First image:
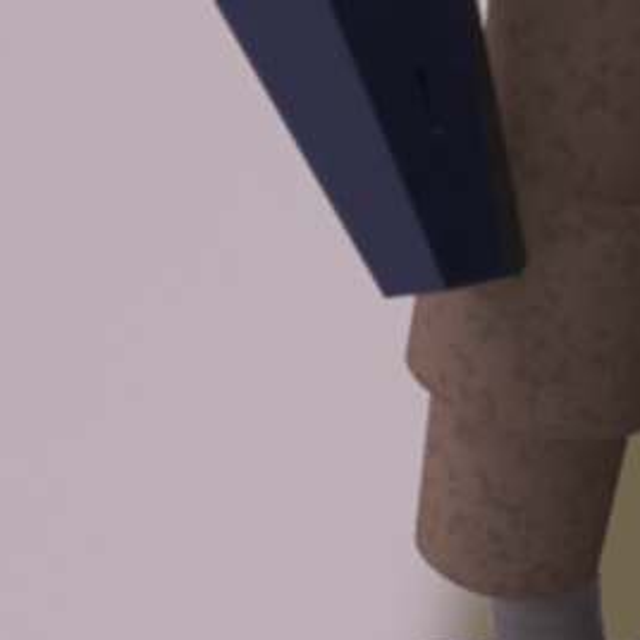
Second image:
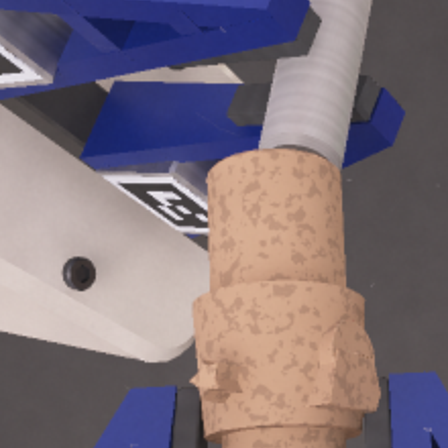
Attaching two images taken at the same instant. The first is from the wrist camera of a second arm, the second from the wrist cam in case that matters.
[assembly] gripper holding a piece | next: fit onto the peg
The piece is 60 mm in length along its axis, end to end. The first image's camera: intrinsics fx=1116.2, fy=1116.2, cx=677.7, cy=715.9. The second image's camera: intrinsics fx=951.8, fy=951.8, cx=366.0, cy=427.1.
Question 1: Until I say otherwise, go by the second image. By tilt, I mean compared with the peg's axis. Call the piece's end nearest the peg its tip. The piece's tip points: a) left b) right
a
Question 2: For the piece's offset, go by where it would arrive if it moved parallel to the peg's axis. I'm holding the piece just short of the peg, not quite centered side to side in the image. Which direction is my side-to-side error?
Leftward.
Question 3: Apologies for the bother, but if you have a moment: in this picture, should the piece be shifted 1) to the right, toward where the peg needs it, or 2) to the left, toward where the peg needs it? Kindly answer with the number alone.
1
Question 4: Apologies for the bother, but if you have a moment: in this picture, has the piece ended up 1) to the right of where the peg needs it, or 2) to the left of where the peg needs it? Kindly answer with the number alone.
2
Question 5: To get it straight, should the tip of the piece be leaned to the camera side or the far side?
Lean it 8° to the far side.
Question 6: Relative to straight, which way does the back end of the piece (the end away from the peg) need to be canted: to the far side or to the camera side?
Camera side
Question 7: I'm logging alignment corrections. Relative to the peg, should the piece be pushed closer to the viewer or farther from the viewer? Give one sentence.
It should be pushed farther from the viewer.
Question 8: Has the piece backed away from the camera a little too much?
No
